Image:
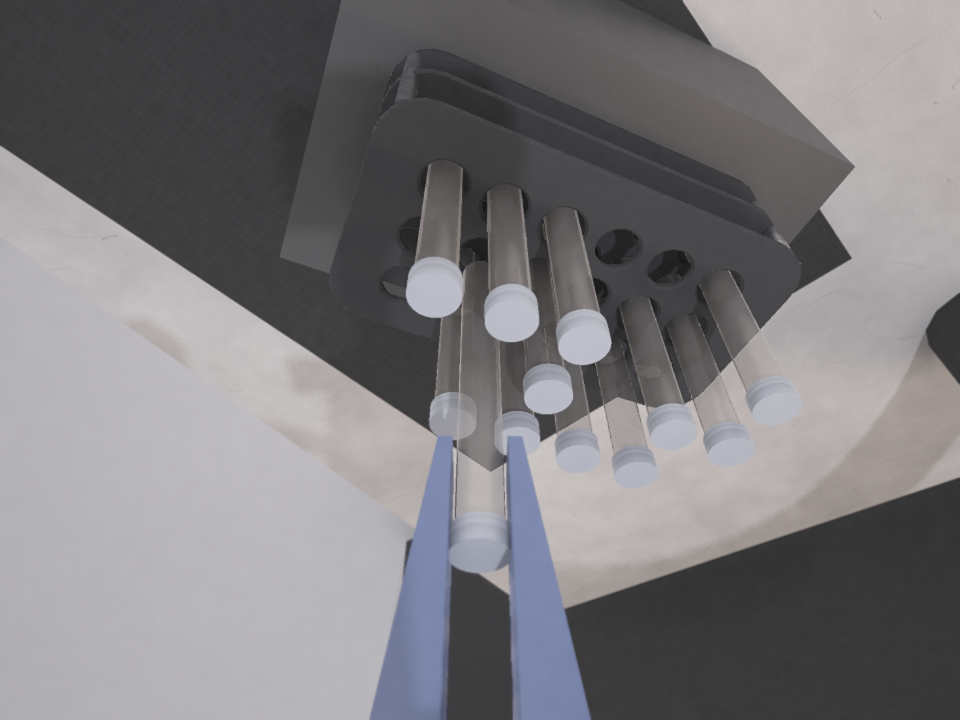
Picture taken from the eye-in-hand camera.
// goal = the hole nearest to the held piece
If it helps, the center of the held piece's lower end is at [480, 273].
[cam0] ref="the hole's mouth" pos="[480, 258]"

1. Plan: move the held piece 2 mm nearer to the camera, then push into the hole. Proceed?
Yes. It's already straight, so go ahead.
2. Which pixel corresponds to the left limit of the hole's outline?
[458, 258]
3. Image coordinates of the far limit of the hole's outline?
[480, 276]
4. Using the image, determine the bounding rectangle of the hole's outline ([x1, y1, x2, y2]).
[458, 239, 502, 276]
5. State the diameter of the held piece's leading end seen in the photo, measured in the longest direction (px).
31 px
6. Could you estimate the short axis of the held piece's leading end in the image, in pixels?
25 px
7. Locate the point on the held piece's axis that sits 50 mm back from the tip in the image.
[480, 398]
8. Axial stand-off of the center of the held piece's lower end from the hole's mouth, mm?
6 mm
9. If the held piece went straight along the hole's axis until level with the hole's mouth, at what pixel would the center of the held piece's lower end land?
[480, 263]
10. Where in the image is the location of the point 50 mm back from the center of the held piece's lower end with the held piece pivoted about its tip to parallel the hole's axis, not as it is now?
[480, 398]
